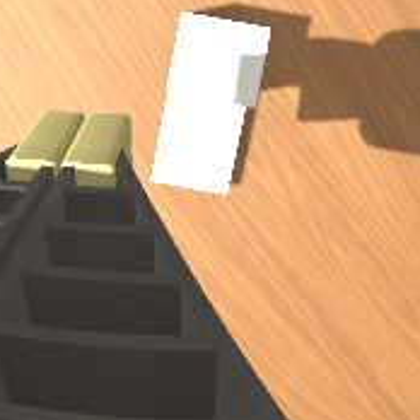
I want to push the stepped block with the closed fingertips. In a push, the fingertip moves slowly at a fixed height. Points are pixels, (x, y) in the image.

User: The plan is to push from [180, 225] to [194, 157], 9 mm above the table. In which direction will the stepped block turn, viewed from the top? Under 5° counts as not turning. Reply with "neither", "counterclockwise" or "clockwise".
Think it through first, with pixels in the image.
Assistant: In the image, it goes mostly up.
The center of mass is at [210, 82].
The push's line passes through the center of mass.
Pushing up, through the center of mass, slides it with almost no turn.
Answer: neither
